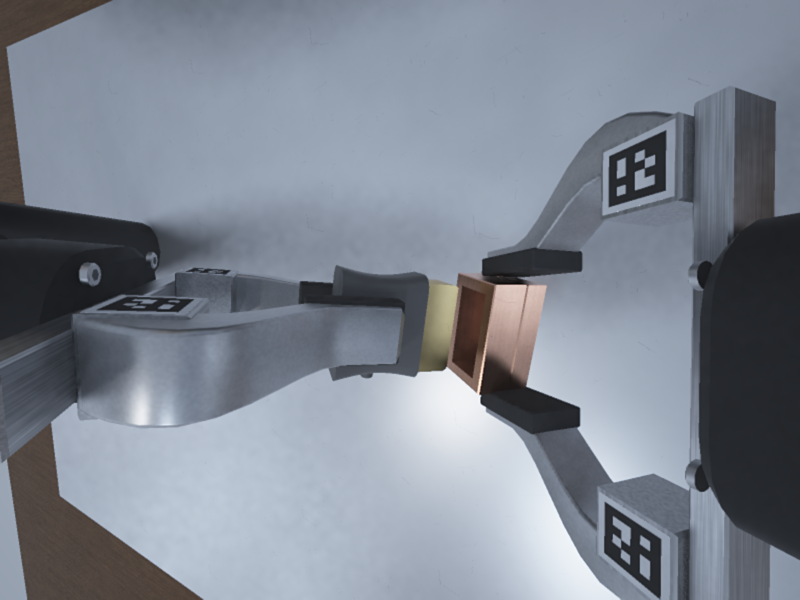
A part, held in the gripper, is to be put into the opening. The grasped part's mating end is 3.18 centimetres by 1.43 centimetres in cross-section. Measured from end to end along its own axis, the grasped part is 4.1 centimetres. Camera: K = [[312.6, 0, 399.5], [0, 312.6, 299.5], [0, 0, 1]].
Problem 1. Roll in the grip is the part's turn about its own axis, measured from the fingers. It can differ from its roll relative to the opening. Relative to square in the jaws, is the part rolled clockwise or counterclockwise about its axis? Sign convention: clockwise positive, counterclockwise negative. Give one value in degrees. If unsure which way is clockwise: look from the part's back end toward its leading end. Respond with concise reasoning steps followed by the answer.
Across its leading end, its midline runs from [438, 361] to [449, 284]
Square in the fingers, that would run from [438, 361] to [449, 284]
So it's rolled about 0°
=> 0

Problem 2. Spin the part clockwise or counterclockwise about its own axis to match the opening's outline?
Clockwise

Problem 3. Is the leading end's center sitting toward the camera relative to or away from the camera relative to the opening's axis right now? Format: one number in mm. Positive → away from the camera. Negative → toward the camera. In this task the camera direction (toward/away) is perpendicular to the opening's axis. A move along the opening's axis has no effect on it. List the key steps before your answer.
Leading end at [443, 324], opening at [467, 331]
Gap along the axis ≈ 9.9 mm
Pushed straight in, it lands at [465, 323]
Its miss has a component of 1.1 px away from the camera
Scale that way ≈ 1.46 px/mm
Offset = 1.1 / 1.46 = 0.8 mm
=> +0.8

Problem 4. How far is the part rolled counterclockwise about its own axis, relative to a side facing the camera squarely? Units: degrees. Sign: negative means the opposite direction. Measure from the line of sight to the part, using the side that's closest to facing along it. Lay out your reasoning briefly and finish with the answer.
Across its leading end, its midline runs from [438, 361] to [449, 284]
Square to the camera, that would run from [443, 364] to [443, 284]
So it's rolled about 15° clockwise
=> -15

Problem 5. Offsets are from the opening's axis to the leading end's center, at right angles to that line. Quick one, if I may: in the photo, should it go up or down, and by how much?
Down, 3.1 mm

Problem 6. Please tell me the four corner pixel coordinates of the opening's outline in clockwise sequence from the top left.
[462, 285], [485, 294], [472, 378], [451, 361]

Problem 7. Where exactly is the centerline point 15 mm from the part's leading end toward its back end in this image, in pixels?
[407, 323]

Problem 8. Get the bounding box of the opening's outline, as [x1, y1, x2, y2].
[451, 285, 485, 378]

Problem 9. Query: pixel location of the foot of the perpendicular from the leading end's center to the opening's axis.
[444, 332]
